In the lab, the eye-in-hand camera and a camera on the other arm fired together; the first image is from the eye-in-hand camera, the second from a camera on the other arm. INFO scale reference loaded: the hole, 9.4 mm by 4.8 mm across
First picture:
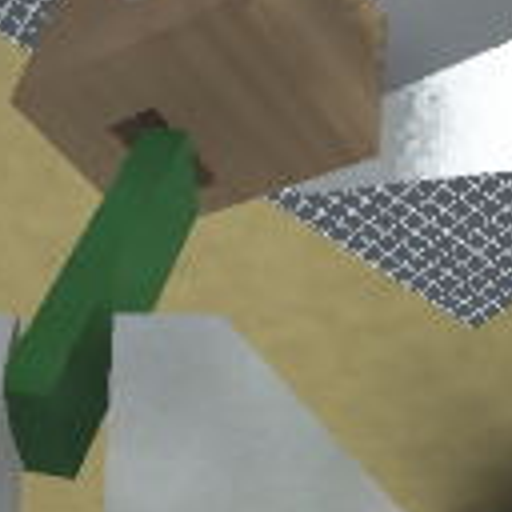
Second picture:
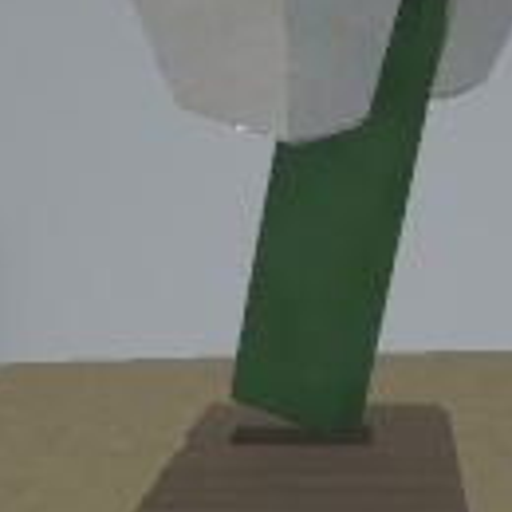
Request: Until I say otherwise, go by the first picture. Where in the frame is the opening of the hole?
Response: (163, 155)

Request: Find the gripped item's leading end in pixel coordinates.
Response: (173, 168)

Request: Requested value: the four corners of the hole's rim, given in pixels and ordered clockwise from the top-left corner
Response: (109, 128), (153, 110), (216, 181), (173, 197)

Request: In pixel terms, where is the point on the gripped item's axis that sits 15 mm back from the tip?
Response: (113, 285)

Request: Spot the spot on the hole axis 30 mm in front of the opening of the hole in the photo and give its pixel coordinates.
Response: (79, 465)

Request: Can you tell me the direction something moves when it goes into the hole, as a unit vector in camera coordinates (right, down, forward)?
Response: [0.19, -0.72, 0.67]

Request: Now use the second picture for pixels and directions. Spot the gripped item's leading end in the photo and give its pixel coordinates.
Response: (294, 414)

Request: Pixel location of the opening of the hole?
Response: (301, 434)

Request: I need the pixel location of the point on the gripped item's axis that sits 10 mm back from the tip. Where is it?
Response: (321, 270)

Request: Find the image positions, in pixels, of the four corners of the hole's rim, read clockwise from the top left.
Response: (239, 424), (369, 424), (368, 444), (229, 444)

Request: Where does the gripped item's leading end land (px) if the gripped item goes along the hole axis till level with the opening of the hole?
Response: (294, 439)

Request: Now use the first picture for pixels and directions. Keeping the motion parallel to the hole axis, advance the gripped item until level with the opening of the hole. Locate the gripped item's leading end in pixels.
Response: (177, 153)

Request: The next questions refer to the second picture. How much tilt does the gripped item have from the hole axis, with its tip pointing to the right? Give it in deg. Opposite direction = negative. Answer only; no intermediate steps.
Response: -11.7

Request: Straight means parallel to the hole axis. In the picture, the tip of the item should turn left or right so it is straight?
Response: right

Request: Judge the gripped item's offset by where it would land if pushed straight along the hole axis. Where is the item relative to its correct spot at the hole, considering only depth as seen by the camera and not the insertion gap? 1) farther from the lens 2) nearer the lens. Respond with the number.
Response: 2

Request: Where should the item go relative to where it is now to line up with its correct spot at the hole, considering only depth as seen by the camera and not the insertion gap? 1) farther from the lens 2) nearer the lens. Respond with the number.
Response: 1

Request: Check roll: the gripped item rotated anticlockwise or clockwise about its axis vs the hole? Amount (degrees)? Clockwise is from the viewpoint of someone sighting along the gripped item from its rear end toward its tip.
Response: 26.2° clockwise

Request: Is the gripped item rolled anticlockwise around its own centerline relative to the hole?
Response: no

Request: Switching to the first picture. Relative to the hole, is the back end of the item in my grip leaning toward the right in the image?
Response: No

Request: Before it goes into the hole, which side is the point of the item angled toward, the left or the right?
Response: It's angled toward the right.
